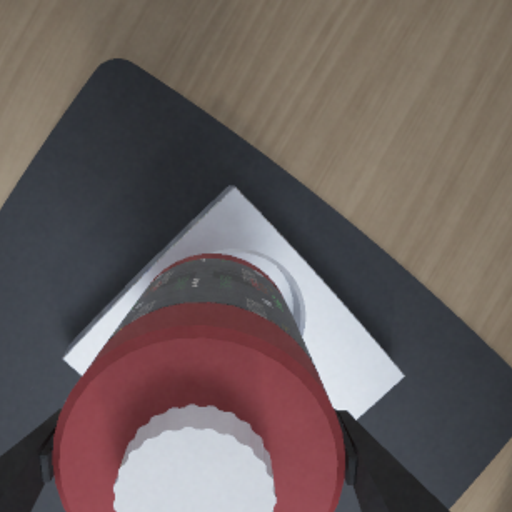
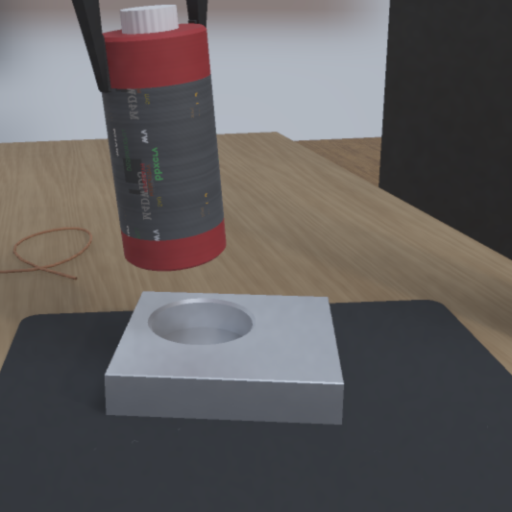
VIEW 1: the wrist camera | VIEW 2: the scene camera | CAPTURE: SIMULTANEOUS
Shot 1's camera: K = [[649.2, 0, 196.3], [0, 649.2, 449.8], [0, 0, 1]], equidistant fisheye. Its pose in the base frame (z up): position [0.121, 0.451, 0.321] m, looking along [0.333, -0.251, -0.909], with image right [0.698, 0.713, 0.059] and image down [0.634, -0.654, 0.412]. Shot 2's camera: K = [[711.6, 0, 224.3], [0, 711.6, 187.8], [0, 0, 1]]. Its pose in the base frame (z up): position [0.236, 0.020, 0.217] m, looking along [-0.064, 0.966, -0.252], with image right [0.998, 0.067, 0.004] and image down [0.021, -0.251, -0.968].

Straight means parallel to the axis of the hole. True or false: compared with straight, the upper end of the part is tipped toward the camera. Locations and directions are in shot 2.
True

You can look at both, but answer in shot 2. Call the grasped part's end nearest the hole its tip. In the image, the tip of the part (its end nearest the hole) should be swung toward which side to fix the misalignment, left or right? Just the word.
left

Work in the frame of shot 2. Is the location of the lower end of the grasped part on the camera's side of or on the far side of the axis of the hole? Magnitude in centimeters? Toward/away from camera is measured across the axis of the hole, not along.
Camera's side, 0.39 cm
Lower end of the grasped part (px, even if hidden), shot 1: (212, 330)
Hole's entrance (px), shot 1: (235, 319)
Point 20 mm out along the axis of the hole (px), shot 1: (240, 329)
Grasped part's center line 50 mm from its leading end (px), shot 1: (209, 365)
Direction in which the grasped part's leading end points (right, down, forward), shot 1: [0.05, -0.40, 0.92]
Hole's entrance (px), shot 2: (201, 320)
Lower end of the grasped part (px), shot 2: (175, 250)
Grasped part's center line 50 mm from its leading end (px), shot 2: (166, 171)
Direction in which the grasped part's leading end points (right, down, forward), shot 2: [0.08, 0.95, 0.31]
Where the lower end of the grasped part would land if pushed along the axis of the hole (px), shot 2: (176, 323)
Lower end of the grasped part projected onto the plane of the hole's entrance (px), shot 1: (204, 305)
